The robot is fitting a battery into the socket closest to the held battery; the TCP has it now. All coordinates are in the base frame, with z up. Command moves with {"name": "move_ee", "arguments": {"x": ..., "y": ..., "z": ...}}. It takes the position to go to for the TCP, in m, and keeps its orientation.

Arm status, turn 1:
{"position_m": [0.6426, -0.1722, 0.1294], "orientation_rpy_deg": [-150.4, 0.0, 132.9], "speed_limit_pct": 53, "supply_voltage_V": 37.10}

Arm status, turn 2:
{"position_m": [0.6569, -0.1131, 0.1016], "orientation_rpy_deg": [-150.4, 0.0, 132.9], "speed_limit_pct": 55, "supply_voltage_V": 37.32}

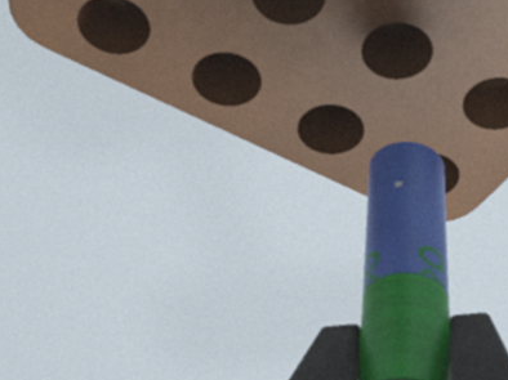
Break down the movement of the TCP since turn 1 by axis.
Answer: [0.0143, 0.0591, -0.0278]

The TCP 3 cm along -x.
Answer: {"name": "move_ee", "arguments": {"x": 0.6269, "y": -0.1131, "z": 0.1016}}

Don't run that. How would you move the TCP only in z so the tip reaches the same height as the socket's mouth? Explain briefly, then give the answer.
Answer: Now at [0.6569, -0.1131, 0.1016]
Move by [0.0000, 0.0000, -0.0308]
x: 0.6569 + 0.0000 = 0.6569
y: -0.1131 + 0.0000 = -0.1131
z: 0.1016 - 0.0308 = 0.0708
=> {"name": "move_ee", "arguments": {"x": 0.6569, "y": -0.1131, "z": 0.0708}}
